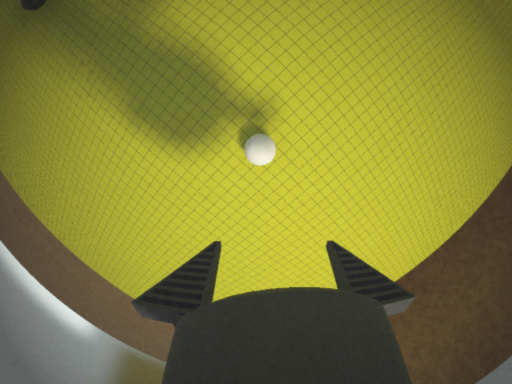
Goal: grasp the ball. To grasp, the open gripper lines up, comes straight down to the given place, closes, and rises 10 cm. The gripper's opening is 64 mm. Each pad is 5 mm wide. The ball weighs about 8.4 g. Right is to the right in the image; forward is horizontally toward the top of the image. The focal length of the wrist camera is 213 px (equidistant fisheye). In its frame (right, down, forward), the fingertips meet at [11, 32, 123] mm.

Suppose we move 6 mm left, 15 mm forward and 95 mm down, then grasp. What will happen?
It slips out as the fingers close.
